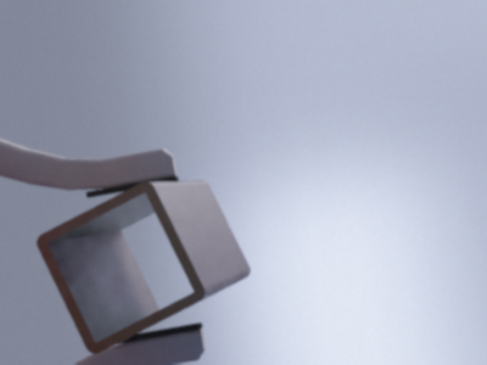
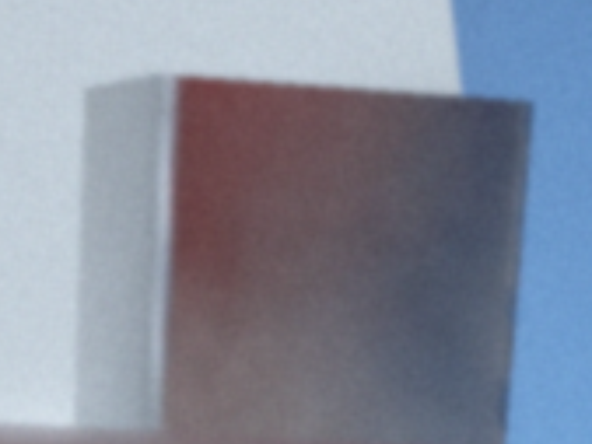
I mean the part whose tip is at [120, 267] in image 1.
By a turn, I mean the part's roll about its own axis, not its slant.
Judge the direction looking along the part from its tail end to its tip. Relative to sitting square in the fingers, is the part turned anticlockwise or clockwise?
Clockwise
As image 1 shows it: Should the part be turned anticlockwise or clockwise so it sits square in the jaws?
Clockwise
